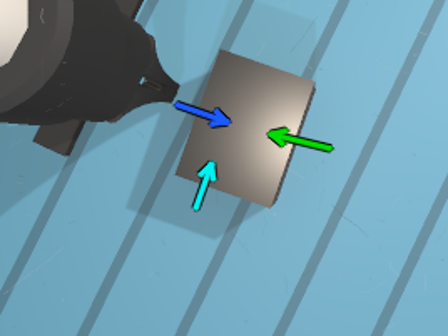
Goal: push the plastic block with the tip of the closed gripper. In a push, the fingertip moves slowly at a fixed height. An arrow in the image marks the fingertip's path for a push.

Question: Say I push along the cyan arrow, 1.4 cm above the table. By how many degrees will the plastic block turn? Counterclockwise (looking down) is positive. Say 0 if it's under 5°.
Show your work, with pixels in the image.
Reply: The push goes from [196, 207] to [211, 164].
In the image, it goes mostly up.
The center of mass is at [250, 129].
The push's line passes left of the center of mass.
Pushing up, left of the center of mass, turns it clockwise.
Answer: -9
